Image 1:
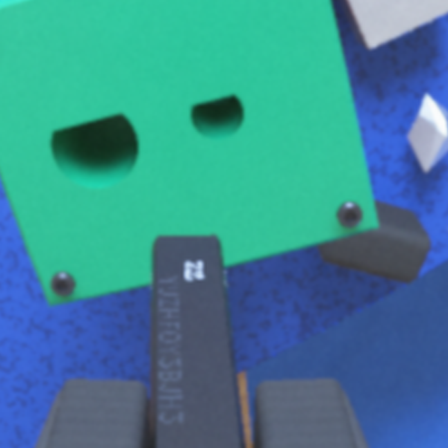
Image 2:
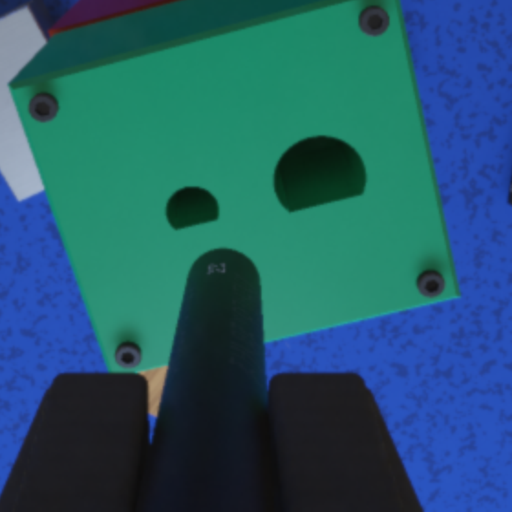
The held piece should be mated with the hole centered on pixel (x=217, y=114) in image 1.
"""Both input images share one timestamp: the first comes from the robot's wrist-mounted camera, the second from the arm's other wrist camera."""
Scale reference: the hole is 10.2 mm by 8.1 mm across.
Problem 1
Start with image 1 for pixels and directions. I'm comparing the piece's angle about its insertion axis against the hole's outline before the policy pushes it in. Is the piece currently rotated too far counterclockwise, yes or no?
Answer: No.
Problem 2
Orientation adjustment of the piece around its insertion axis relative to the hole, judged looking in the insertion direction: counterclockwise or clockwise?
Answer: counterclockwise
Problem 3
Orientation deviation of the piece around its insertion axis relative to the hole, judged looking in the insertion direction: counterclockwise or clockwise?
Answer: clockwise
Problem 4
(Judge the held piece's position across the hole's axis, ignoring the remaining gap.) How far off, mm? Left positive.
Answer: 5 mm
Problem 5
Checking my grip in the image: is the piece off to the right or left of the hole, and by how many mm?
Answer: Left, 5 mm
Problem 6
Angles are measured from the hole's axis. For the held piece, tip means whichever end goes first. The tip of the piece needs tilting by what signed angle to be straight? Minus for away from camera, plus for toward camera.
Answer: -11°
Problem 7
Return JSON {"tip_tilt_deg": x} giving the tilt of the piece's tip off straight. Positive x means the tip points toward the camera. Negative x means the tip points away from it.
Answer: {"tip_tilt_deg": 11}
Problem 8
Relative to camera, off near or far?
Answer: Far
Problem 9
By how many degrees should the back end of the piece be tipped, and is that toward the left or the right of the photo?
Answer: 3°, toward the left.
